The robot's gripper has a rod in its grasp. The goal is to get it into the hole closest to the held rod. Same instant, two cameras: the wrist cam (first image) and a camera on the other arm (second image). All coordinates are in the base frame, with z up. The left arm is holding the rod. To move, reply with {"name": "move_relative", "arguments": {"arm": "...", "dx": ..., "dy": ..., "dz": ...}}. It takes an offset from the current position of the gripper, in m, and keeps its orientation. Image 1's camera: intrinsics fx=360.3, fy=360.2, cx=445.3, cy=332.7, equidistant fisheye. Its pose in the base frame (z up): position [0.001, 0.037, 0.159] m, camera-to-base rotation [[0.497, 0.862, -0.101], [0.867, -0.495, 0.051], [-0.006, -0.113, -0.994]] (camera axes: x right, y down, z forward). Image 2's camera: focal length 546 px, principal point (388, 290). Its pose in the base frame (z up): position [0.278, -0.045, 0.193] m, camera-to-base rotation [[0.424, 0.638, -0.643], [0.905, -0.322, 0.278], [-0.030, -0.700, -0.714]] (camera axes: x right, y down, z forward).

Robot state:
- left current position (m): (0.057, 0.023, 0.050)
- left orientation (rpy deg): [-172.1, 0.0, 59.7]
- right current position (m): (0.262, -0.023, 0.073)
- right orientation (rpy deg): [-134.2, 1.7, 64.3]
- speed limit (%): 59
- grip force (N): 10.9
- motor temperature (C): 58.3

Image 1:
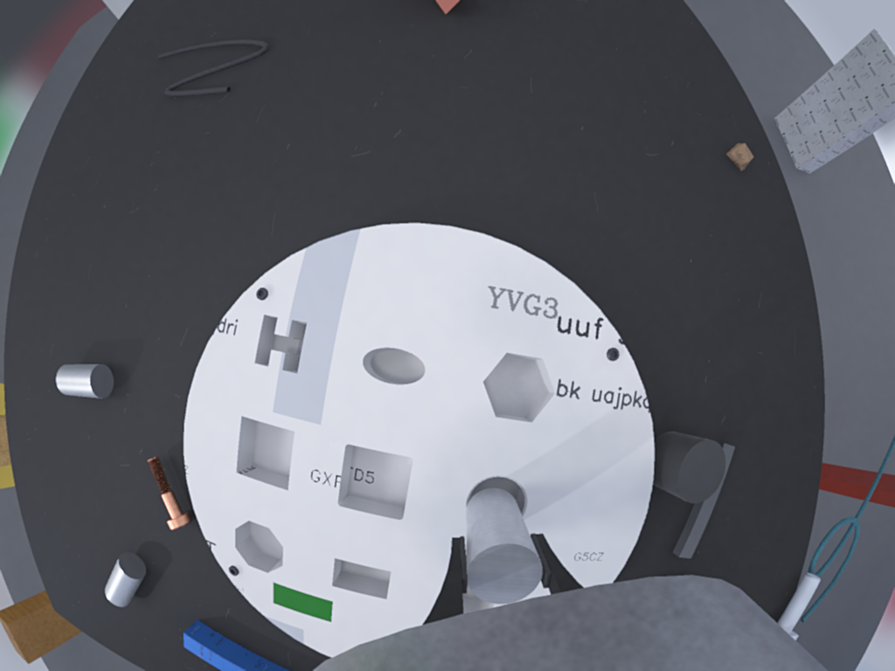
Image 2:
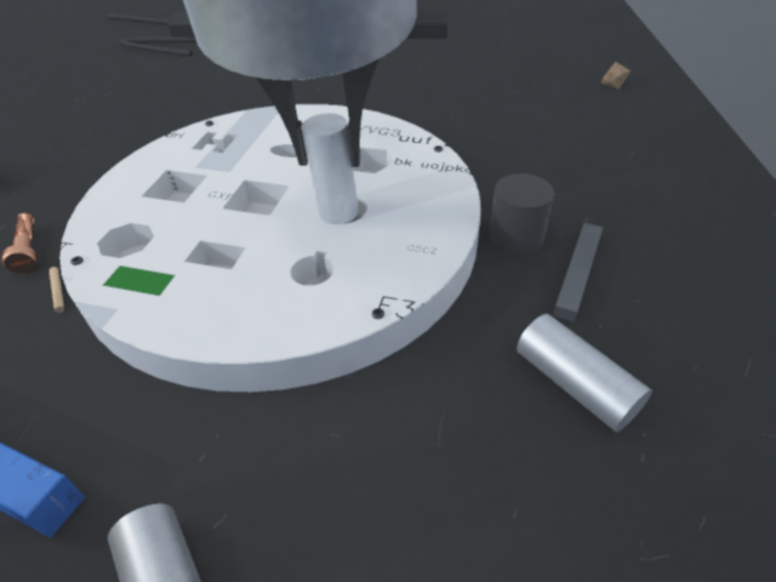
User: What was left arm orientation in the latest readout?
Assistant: [-172.1, 0.0, 59.7]

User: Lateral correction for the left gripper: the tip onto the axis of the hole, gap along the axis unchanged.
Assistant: {"name": "move_relative", "arguments": {"arm": "left", "dx": -0.002, "dy": 0.003, "dz": 0.000}}
